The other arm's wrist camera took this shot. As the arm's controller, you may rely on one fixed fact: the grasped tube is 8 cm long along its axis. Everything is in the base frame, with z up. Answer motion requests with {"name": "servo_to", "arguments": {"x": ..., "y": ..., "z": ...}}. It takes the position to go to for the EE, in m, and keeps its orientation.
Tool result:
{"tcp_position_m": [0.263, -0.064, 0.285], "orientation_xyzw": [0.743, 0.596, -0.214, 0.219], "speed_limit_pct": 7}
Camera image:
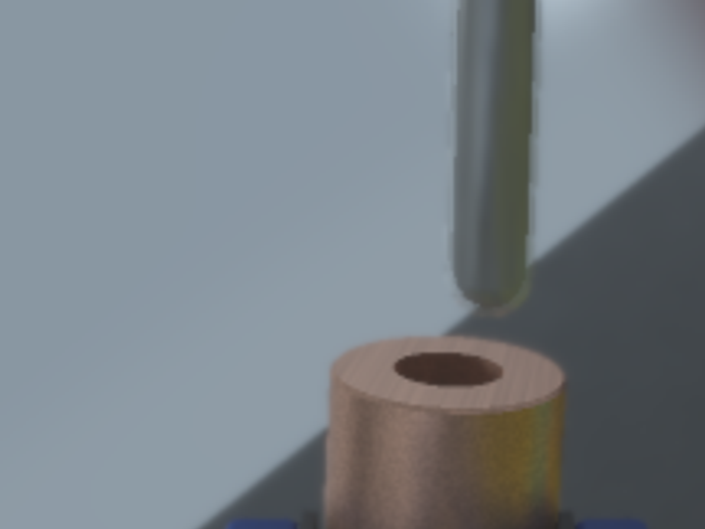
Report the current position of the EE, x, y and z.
[0.263, -0.064, 0.285]
